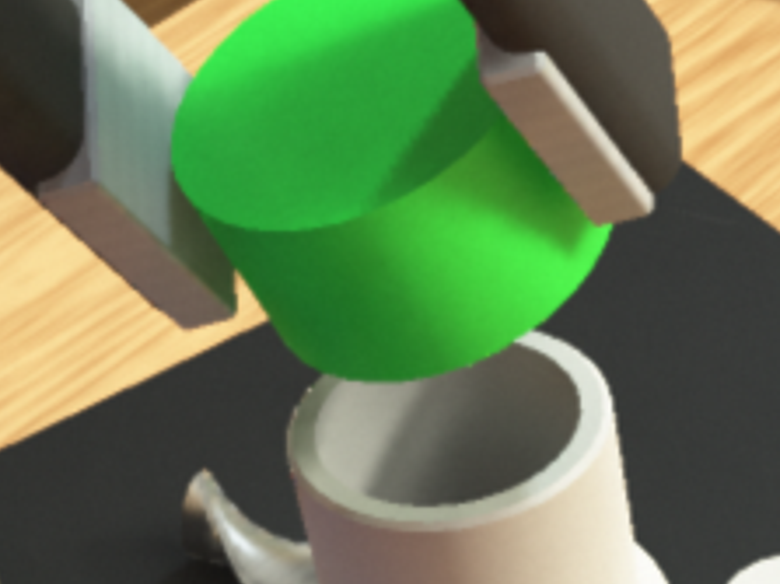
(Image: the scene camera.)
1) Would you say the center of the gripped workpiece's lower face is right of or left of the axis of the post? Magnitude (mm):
2.4 mm right

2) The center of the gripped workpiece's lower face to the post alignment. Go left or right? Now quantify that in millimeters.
2.4 mm left

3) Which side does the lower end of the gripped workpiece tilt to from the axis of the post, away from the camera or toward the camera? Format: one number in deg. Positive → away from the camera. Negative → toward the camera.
5

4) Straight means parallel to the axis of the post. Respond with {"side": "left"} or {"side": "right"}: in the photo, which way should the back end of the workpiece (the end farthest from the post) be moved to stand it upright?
{"side": "right"}

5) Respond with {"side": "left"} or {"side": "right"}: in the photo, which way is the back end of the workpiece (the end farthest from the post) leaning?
{"side": "left"}

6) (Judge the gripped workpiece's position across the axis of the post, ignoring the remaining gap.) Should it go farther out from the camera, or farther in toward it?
Farther in toward the camera, 7.9 mm.

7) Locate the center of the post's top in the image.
(448, 419)

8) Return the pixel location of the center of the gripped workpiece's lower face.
(443, 243)

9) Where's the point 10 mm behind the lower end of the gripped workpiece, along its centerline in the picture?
(393, 158)

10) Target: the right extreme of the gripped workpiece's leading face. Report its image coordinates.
(614, 174)

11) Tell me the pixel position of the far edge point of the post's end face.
(430, 326)

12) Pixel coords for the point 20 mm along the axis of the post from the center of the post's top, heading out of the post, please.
(409, 225)

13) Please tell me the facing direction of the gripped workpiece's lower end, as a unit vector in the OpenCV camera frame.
[0.28, 0.56, 0.78]

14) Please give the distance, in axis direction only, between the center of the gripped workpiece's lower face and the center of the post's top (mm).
12.1

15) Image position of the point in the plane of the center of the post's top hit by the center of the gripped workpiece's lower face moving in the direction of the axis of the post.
(465, 357)

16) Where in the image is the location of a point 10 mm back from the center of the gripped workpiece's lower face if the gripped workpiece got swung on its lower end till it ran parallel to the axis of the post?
(424, 143)
